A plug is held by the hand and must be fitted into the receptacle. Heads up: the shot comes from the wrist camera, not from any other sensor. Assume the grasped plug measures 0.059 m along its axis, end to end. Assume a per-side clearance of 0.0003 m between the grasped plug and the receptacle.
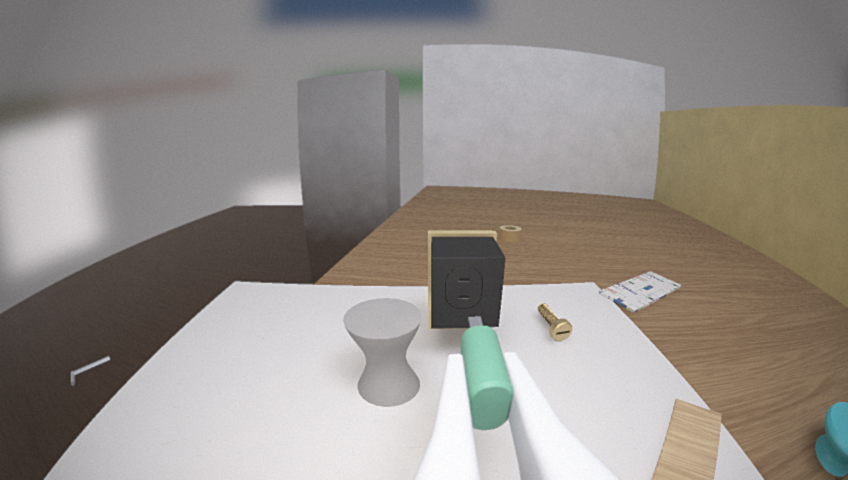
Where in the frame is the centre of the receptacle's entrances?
x=463, y=288
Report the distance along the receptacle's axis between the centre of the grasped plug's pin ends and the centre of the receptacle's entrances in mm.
44.2 mm
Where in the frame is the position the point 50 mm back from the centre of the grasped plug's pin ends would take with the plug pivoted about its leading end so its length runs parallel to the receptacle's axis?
x=486, y=393
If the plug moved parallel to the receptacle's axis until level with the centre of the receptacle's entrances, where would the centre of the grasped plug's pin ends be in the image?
x=465, y=290
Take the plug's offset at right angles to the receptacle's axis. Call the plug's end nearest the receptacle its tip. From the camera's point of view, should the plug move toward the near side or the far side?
Toward the near side.
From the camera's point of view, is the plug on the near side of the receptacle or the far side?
The far side.
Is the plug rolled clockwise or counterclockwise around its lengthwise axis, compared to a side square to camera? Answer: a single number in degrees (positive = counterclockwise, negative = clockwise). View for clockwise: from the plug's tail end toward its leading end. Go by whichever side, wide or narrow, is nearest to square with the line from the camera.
-13
